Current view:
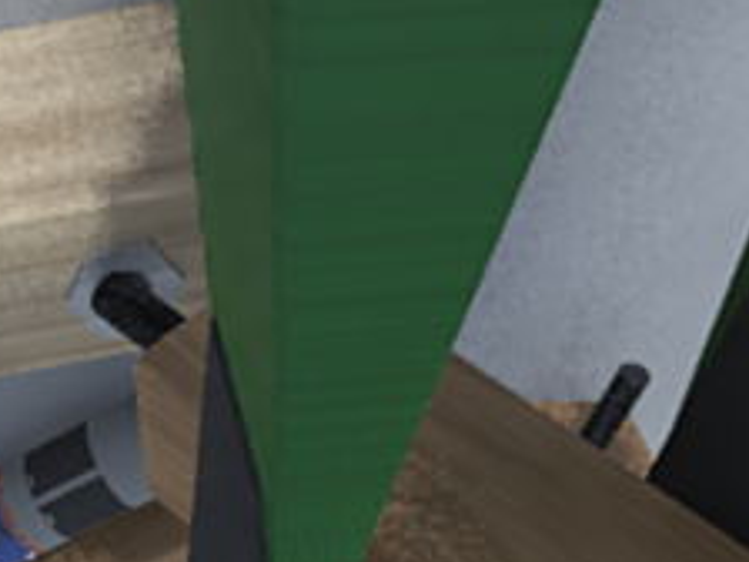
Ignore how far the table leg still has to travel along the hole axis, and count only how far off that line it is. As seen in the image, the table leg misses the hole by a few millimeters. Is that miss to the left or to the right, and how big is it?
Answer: To the left, 2.2 mm
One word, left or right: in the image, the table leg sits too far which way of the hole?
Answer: left
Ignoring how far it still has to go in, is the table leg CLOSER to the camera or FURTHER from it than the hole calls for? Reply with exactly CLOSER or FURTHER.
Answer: CLOSER
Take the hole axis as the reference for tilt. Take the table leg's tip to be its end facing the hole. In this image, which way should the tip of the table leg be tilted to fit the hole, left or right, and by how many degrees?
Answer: Right, 34 degrees
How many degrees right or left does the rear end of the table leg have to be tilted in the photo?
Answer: 34° left.
